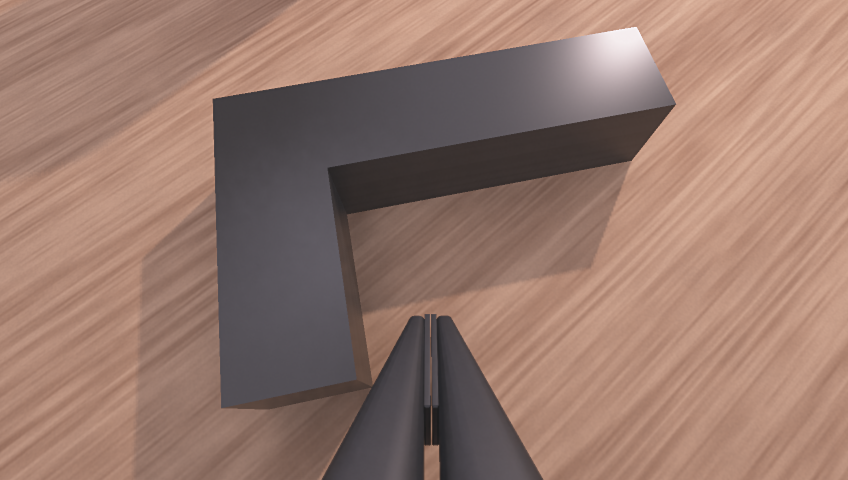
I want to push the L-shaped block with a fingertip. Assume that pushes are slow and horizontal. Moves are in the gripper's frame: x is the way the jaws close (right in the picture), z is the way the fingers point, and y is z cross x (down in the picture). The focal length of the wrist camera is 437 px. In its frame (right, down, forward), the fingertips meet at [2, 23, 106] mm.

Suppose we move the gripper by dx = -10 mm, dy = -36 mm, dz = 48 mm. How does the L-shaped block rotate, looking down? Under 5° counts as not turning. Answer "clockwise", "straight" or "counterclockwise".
straight
